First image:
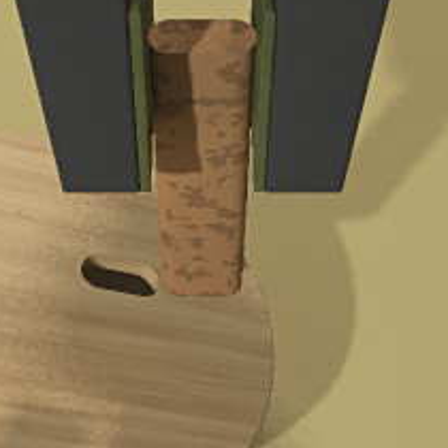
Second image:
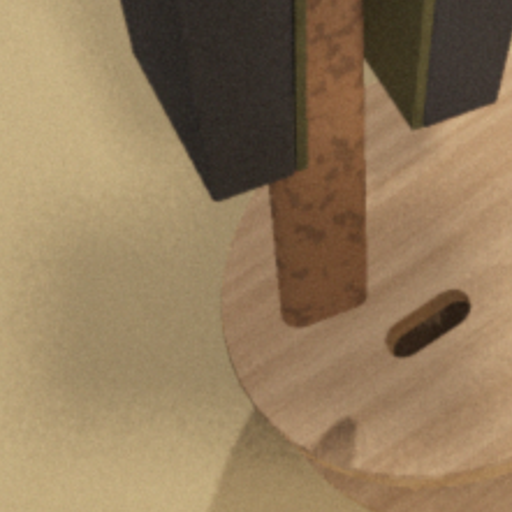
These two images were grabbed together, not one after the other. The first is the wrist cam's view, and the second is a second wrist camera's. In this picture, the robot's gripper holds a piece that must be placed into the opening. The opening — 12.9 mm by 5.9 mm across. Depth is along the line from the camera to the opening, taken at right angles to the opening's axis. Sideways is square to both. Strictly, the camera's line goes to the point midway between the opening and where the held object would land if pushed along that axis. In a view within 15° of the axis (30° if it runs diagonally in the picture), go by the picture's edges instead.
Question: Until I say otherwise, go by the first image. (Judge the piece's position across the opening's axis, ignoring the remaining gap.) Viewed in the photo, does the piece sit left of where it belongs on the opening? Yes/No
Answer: No

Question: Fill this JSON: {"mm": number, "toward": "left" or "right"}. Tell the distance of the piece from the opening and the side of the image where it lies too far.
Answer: {"mm": 10.7, "toward": "right"}
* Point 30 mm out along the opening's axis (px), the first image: [189, 171]
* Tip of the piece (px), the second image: [324, 303]
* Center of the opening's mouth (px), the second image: [427, 323]
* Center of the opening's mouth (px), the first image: [120, 275]
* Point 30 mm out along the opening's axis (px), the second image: [347, 203]
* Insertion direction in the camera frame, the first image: [-0.37, 0.40, 0.84]
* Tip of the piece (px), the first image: [202, 282]
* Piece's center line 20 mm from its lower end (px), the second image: [318, 195]
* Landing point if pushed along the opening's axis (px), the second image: [352, 339]
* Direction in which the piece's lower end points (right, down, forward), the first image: [0.00, 0.44, 0.90]
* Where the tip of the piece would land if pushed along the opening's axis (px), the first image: [178, 312]
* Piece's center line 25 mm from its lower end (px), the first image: [202, 185]
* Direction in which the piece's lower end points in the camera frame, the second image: [0.04, 0.60, 0.80]
